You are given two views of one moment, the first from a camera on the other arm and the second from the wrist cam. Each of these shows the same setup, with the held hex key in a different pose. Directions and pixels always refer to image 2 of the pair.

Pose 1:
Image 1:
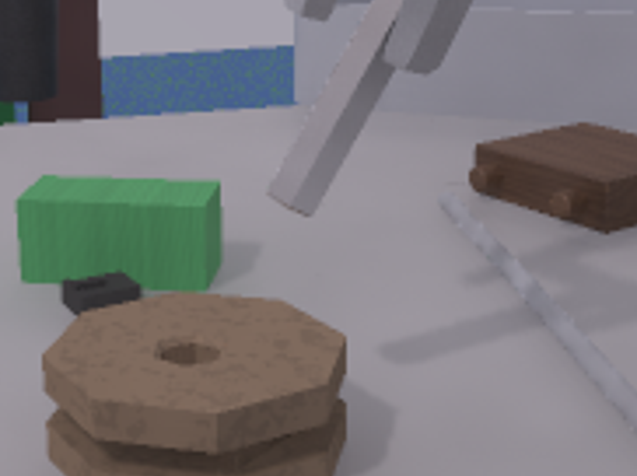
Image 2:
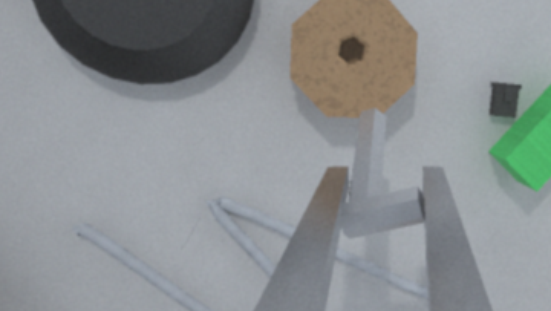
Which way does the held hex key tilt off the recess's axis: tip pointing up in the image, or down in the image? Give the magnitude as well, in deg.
Up, 28°
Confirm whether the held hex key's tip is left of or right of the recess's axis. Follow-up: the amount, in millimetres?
Right, 4.4 mm

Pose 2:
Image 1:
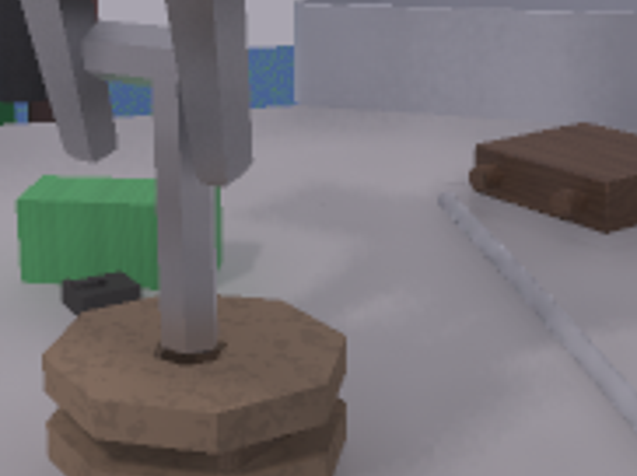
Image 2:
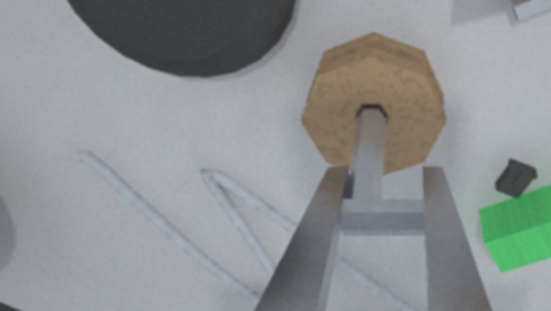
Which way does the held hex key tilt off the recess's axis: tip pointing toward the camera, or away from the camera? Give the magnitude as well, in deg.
0°
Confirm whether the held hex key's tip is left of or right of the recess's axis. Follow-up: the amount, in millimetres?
0.0 mm

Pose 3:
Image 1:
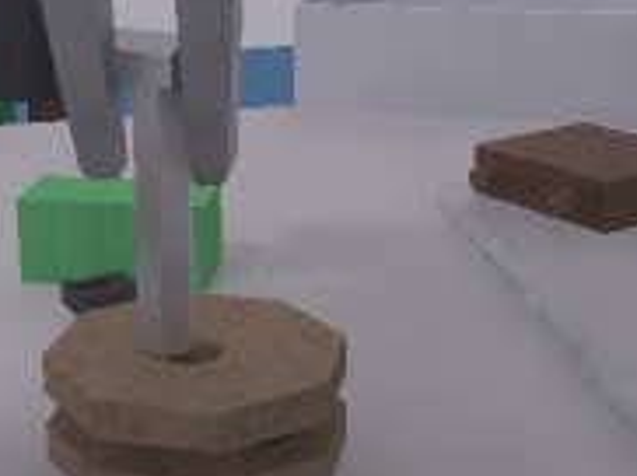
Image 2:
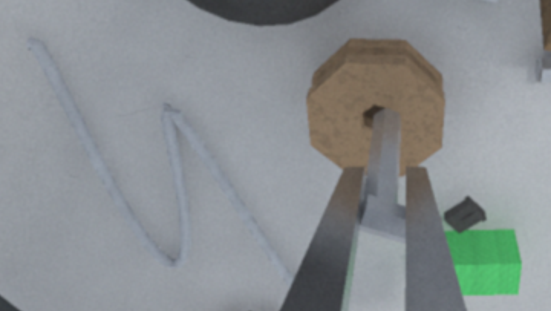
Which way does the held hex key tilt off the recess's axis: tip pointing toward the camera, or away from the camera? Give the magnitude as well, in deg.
0°
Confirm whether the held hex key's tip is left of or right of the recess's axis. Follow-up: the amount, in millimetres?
Right, 3.8 mm

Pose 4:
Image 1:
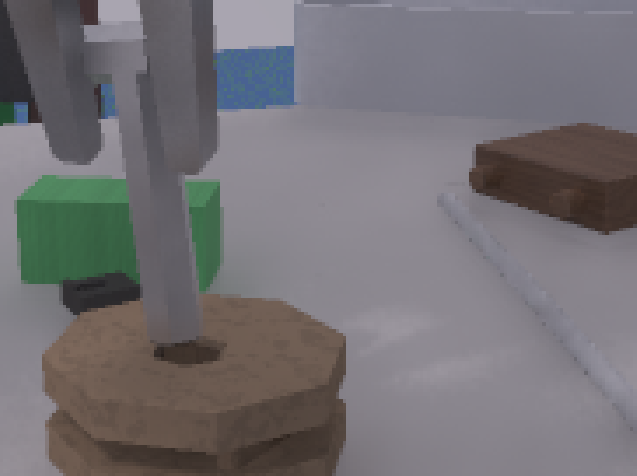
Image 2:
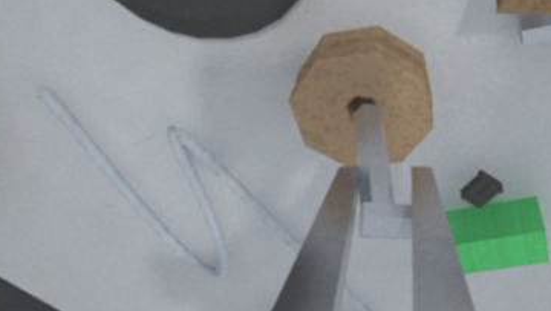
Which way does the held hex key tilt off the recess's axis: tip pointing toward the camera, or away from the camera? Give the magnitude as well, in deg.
Toward, 1°
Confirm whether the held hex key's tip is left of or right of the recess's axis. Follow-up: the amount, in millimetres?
Right, 2.3 mm
